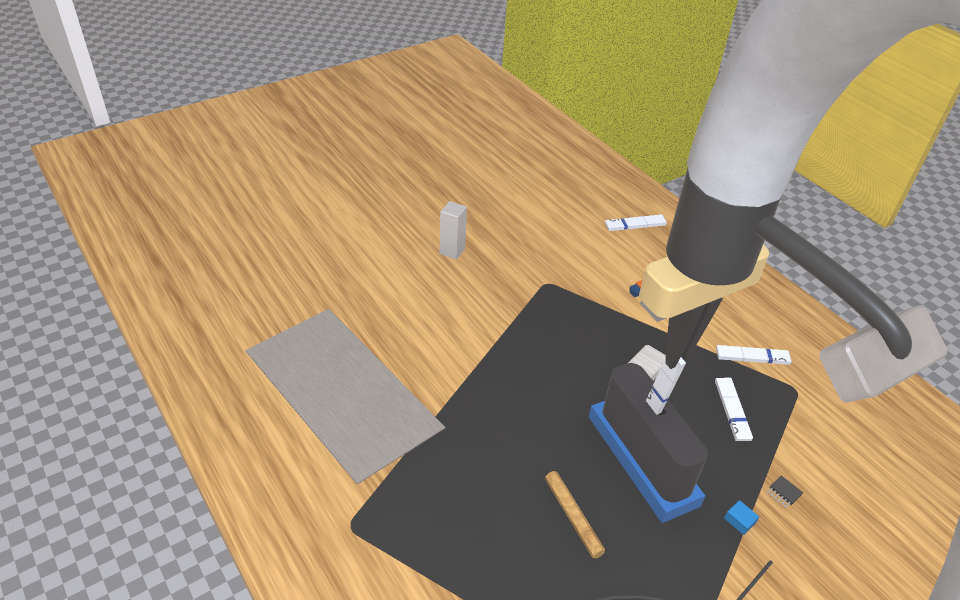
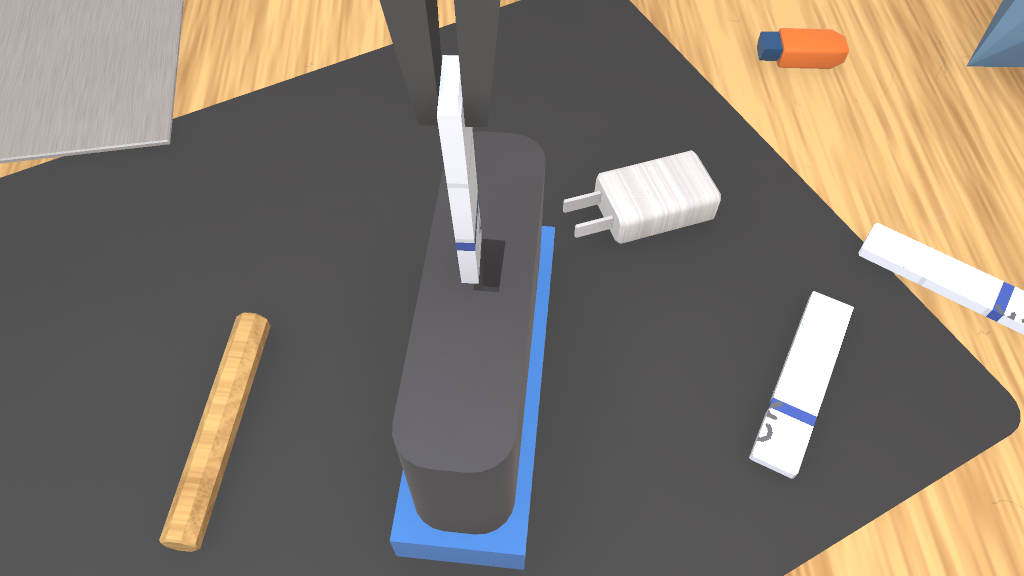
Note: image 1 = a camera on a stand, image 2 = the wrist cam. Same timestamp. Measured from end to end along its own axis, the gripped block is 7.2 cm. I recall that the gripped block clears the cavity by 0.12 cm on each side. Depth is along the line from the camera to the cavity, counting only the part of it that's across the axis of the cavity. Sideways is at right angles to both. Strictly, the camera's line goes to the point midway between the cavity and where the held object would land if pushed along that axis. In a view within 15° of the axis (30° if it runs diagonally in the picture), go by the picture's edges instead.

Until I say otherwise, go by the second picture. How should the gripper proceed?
Tilt the gripped block's upper end 7 degrees away from the camera, pivoting on its leading end. Roll it 4 degrees clockwise, as seen from its upper end. Shift the gripped block 4.8 mm right. Then push it straight in.
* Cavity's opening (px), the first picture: (657, 406)
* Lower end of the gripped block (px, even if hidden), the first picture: (653, 407)
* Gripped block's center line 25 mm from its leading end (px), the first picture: (661, 390)
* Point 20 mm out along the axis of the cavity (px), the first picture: (662, 390)
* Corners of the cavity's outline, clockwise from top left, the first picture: (647, 400), (654, 397), (666, 413), (659, 415)
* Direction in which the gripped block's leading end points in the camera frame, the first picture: [-0.10, 0.64, 0.76]
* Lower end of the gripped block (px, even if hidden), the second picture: (471, 260)
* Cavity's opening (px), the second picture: (489, 264)
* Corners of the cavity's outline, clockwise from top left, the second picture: (480, 238), (505, 240), (498, 292), (473, 290)
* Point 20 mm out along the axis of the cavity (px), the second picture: (488, 219)
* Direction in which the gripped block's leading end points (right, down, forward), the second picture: [0.01, 0.45, 0.90]
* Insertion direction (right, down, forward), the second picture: [0.00, 0.55, 0.84]
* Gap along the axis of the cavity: 1.9 mm
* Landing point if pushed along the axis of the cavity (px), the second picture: (472, 264)
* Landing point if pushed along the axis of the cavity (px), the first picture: (652, 408)

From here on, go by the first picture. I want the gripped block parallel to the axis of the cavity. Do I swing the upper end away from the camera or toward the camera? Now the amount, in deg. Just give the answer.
Away, 5 degrees

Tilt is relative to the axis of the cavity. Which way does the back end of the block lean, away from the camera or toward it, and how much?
Toward the camera, 5 degrees.
